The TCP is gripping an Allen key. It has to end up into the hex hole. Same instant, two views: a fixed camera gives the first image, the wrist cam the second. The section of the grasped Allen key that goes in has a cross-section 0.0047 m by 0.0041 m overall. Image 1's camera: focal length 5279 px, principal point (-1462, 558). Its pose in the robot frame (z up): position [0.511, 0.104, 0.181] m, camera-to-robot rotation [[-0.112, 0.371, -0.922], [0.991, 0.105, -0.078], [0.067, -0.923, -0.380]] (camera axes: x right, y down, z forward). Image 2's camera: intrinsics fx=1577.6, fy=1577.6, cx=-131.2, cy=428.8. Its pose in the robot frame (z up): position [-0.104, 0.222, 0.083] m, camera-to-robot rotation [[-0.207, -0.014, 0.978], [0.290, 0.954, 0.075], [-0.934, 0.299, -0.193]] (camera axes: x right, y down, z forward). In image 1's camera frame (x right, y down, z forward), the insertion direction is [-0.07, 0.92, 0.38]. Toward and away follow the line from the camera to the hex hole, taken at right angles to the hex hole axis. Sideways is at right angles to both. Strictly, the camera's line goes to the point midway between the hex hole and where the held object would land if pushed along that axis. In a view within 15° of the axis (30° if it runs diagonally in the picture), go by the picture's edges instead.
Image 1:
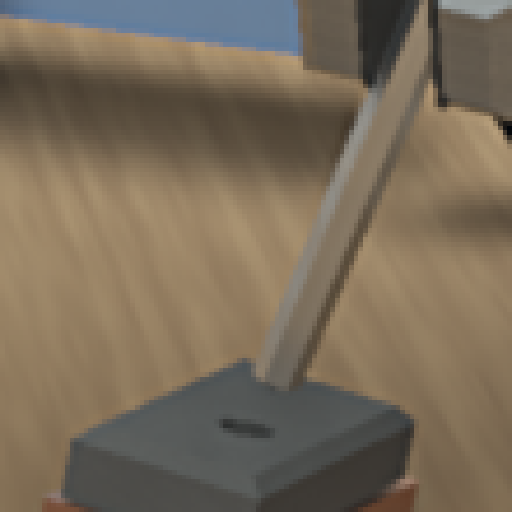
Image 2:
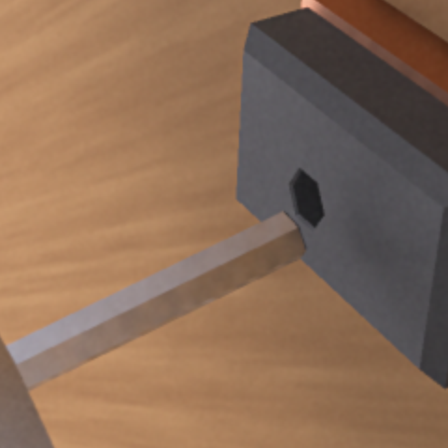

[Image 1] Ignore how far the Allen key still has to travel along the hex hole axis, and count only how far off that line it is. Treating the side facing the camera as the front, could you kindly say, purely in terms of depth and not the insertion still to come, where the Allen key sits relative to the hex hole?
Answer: Behind it
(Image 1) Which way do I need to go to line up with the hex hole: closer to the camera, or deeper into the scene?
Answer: Closer to the camera.
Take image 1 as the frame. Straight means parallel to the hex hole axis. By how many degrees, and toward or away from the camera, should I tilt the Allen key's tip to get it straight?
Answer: 4 degrees, toward the camera.
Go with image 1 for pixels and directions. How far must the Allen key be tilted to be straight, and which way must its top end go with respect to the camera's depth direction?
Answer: 4 degrees, top end away from the camera
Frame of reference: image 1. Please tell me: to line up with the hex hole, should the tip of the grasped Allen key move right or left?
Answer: left
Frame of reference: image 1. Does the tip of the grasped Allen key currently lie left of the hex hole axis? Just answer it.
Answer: no
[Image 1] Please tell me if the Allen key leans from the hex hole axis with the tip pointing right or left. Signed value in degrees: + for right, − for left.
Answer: -10
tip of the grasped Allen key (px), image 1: (275, 381)
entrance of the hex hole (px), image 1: (247, 426)
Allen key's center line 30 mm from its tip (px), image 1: (393, 101)
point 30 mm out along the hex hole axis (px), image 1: (309, 125)
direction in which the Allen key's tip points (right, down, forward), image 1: [-0.20, 0.85, 0.49]
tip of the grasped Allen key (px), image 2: (293, 234)
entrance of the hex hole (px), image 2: (306, 199)
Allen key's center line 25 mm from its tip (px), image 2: (39, 358)
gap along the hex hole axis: 0.0037 m
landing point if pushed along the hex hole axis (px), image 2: (331, 222)
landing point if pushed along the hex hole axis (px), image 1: (268, 418)
